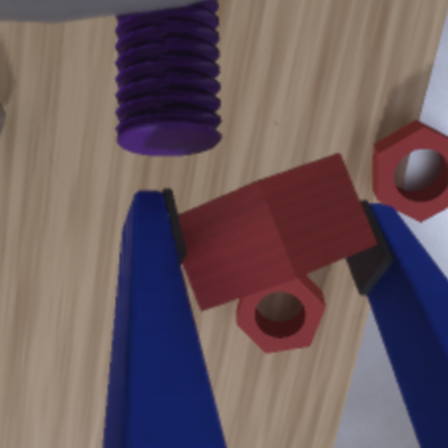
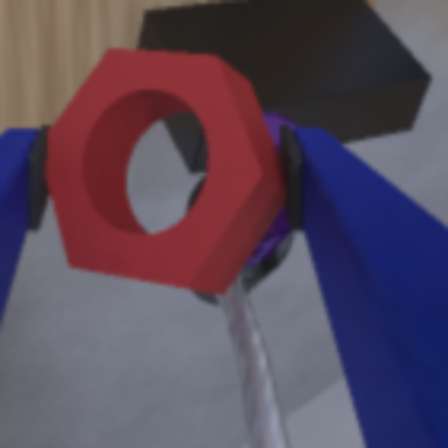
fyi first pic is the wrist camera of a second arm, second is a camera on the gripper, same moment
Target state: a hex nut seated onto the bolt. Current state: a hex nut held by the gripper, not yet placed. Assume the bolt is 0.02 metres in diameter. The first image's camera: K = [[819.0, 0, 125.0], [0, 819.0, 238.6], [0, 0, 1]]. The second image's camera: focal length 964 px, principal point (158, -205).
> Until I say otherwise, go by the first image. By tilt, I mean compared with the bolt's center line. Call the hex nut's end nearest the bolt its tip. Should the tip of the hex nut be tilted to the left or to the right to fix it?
The tip should be tilted to the right.
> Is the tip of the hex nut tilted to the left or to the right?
The tip is tilted to the left.
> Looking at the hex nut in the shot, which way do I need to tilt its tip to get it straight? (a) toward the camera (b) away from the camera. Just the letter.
b
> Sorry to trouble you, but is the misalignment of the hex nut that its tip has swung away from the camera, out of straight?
No
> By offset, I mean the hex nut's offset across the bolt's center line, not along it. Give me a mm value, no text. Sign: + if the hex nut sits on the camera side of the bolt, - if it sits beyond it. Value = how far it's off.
-2.9
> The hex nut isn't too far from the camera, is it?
Yes, it is.
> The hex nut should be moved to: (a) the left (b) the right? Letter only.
a
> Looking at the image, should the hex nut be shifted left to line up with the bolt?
Yes
